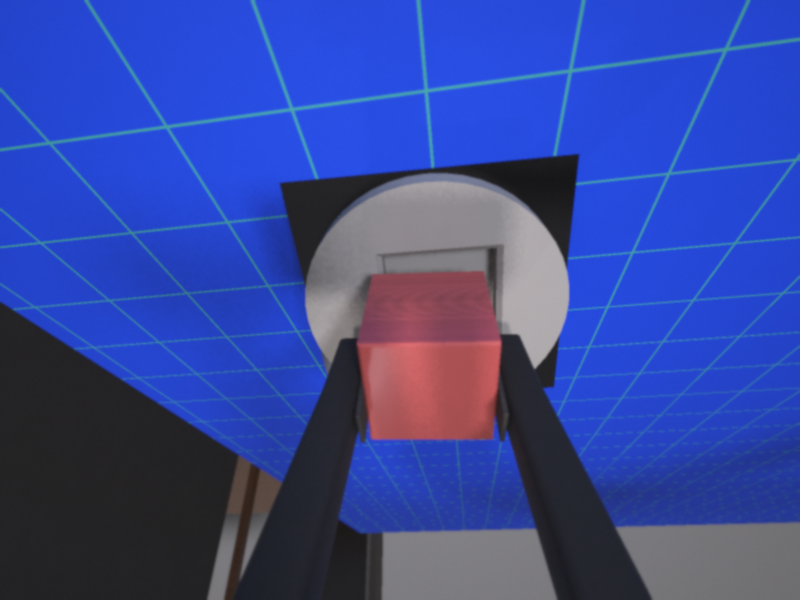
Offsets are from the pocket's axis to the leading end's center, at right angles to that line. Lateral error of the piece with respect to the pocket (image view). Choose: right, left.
Left
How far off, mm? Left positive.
4.9 mm
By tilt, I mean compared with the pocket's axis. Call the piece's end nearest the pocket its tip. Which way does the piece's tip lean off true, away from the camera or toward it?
Toward
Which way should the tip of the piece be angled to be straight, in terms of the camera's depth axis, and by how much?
Away from the camera, 2°
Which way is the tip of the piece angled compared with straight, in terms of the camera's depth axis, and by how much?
Toward the camera, 2°
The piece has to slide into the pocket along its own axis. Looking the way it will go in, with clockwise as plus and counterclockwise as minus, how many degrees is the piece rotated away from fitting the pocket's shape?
+2°
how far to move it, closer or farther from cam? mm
closer, 1.4 mm
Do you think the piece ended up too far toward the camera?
No
